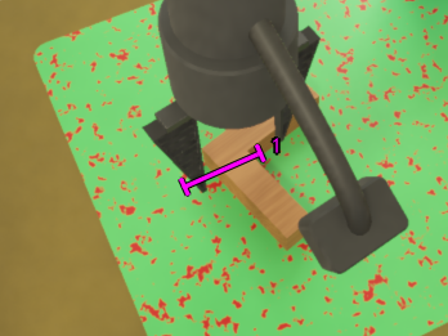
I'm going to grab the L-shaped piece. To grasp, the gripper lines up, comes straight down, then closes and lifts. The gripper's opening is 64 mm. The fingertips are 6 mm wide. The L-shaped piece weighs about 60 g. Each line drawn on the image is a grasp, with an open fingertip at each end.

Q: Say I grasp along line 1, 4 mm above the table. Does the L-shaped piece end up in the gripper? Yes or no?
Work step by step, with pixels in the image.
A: Open fingertips: (184, 186) and (260, 153)
Way in: a finger hits the L-shaped piece at (263, 138).
Answer: No
